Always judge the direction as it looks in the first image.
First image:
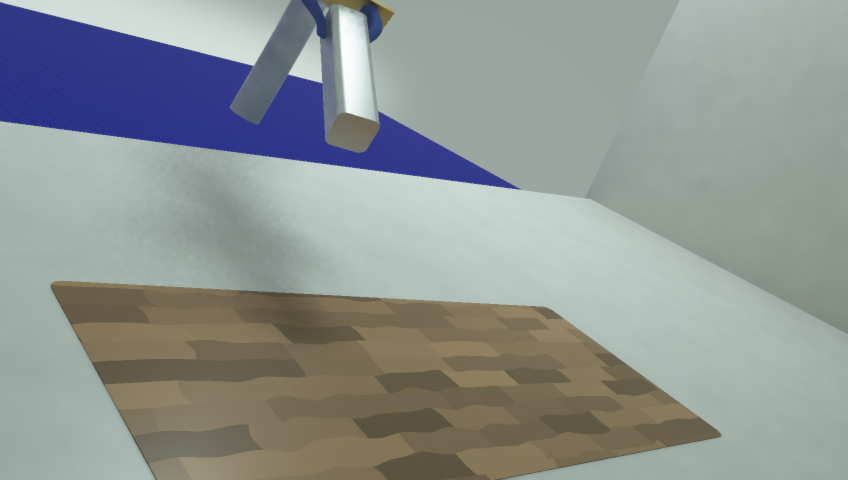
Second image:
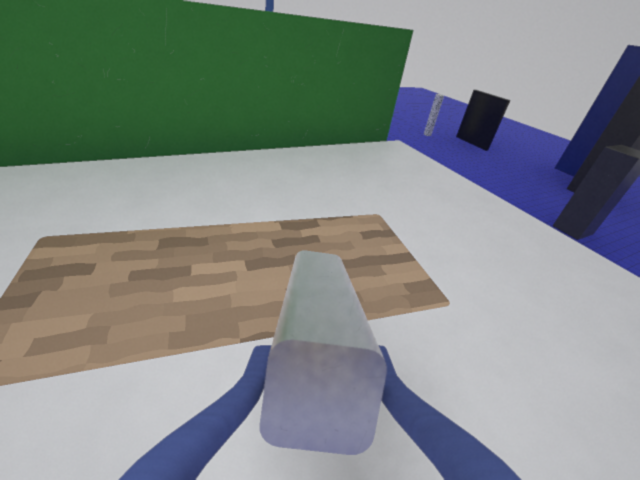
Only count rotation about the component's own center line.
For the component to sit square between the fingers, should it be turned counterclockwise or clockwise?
Clockwise
